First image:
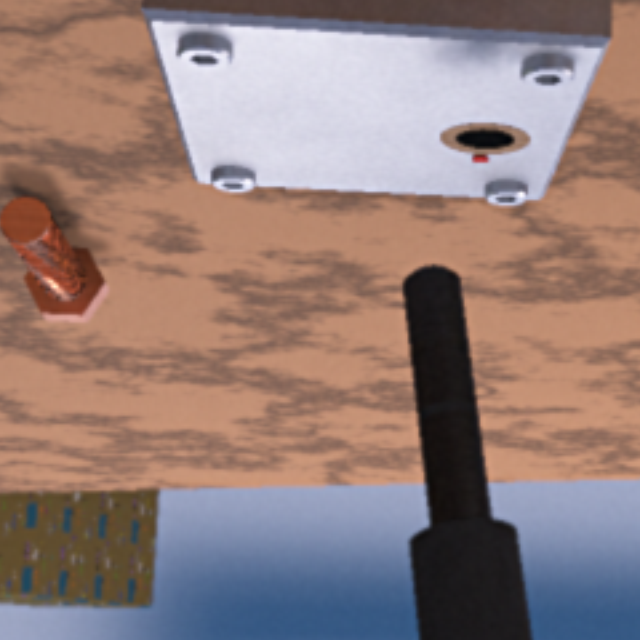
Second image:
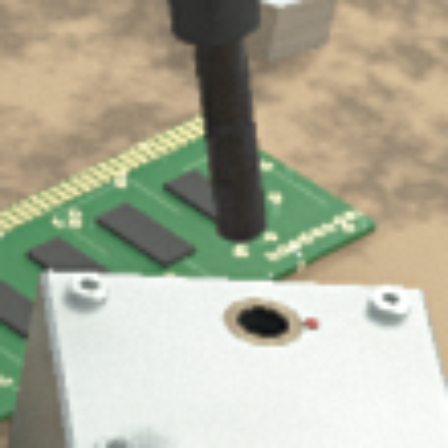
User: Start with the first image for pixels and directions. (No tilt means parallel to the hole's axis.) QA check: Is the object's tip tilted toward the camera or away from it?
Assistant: The tip is tilted 15° away from the camera.
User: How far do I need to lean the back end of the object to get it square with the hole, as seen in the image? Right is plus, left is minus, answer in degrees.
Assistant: -8°
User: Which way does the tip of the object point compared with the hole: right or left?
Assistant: Left
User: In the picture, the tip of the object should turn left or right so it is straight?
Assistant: right
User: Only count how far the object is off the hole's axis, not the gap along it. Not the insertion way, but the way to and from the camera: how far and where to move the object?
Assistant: 7.0 mm farther from the camera
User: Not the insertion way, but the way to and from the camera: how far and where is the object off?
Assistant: 7.0 mm too close to the camera
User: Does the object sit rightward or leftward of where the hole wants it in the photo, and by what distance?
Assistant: Leftward, 5.6 mm
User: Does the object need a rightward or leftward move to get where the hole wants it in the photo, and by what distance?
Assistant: Rightward, 5.6 mm
